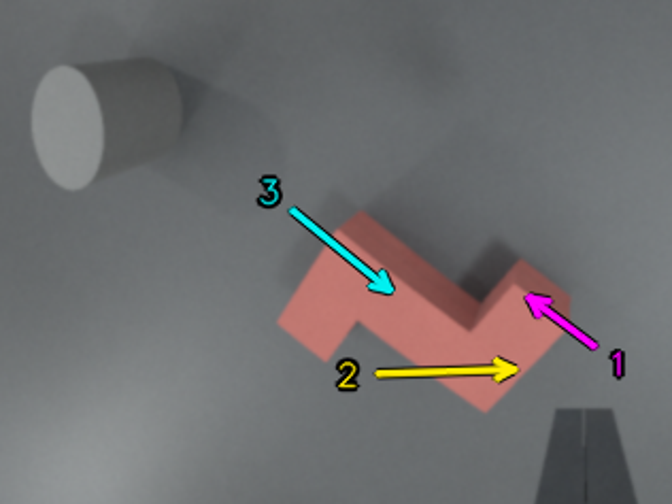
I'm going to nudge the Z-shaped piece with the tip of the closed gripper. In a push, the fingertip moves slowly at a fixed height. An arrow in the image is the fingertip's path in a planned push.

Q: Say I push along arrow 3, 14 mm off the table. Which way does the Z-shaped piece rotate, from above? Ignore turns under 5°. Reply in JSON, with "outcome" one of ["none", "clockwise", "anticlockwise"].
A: {"outcome": "none"}

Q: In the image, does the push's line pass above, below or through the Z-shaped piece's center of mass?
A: Through it

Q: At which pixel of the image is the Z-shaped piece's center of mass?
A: (420, 311)

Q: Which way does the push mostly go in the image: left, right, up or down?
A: right

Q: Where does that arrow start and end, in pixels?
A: From (292, 210) to (389, 290)
